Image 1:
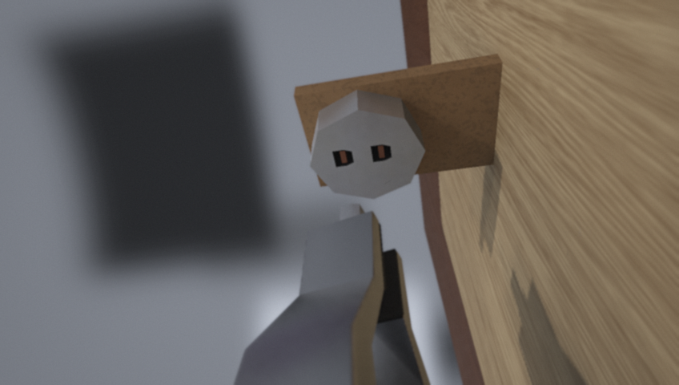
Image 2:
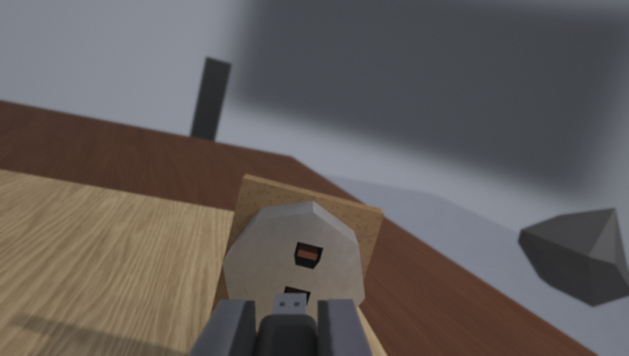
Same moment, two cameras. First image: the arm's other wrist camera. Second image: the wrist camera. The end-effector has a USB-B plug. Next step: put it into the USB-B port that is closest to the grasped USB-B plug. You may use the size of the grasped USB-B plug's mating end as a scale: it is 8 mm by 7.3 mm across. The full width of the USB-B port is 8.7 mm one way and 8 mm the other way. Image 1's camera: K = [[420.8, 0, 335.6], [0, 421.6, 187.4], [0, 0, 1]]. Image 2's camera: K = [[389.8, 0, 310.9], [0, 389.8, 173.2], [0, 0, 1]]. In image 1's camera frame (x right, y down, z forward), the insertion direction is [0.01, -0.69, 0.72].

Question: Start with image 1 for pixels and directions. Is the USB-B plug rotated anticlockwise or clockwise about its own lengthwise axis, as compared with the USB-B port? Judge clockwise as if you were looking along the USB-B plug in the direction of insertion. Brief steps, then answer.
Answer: Across its tip, its midline runs from (344, 213) to (362, 207)
Matched to the USB-B port, that would run from (343, 211) to (363, 209)
So it's rolled about 15° anticlockwise
So: anticlockwise
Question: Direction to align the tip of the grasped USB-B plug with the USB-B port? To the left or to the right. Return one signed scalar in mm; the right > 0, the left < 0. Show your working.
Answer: Tip at (353, 210), USB-B port at (343, 158)
Gap along the axis ≈ 27.5 mm
Pushed straight in, it lands at (352, 163)
Its miss has a component of 9.0 px to the right
Scale that way ≈ 2.37 px/mm
Offset = 9.0 / 2.37 = 3.8 mm
So: -3.8
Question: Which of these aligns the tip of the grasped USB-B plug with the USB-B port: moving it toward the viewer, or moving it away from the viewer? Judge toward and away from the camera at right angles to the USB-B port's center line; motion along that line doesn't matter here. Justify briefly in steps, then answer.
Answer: Image 1: tip at (353, 210), USB-B port at (343, 158)
Image 2: tip at (290, 305), USB-B port at (307, 256)
Let g be the gap along the axis, d the offset away from image 1's camera, and s the offset to the right in image 1
s ≈ 3.8 mm
In image 1 it looks 19.7 mm out along the axis: 0.64 g + 0.77 d - 0.01 s = 19.7
In image 2 it looks -4.1 mm across the axis (right is positive): -0.92 d - 0.39 s = -4.1
Solving: g = 27.4 mm, d = 2.8 mm
So: toward
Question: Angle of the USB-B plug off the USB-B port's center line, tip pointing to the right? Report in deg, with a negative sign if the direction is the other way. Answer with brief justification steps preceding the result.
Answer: Tip at (353, 210)
10 mm back along its center line: (353, 231)
If it were straight, that would be at (353, 231)
The difference has a component of 0.0 px to the left
At about 2.79 px/mm, that's 0.0 / 2.79 = 0.0 mm
Its rear end leans asin(0.0 / 10) = 0° that way
So: 0
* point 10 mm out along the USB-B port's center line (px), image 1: (343, 174)
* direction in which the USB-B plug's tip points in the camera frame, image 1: [0.01, -0.69, 0.72]
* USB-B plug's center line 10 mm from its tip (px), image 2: (288, 328)
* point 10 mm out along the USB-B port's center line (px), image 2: (307, 268)
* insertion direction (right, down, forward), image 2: [0.00, -0.18, 0.98]
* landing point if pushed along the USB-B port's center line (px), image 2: (294, 262)
